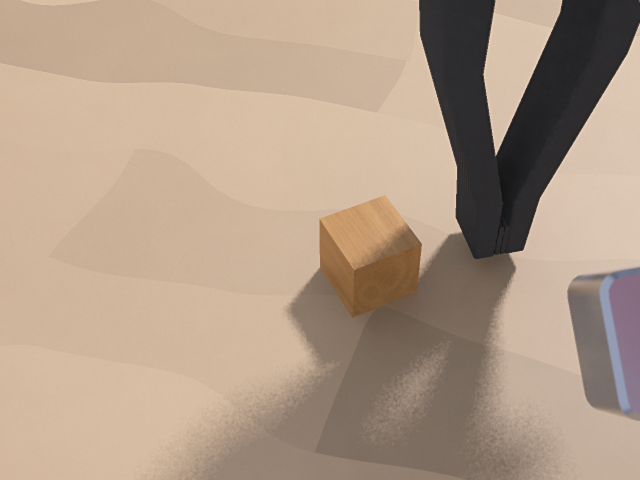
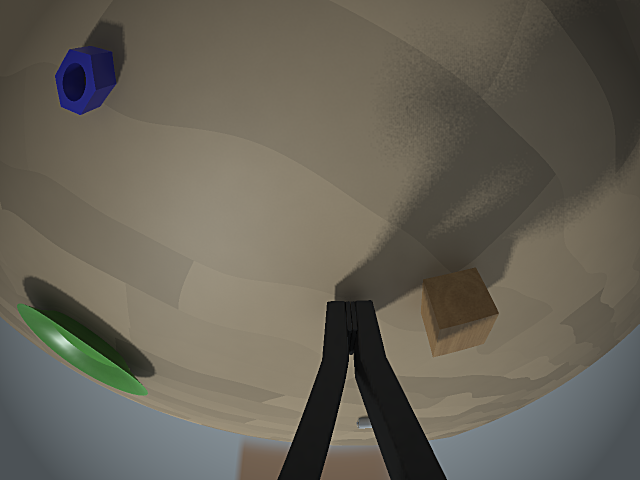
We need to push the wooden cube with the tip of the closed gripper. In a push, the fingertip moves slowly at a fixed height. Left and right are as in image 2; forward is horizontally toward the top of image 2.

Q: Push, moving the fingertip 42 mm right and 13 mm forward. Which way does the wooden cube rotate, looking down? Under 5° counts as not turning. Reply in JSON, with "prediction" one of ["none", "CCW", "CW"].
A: {"prediction": "CW"}
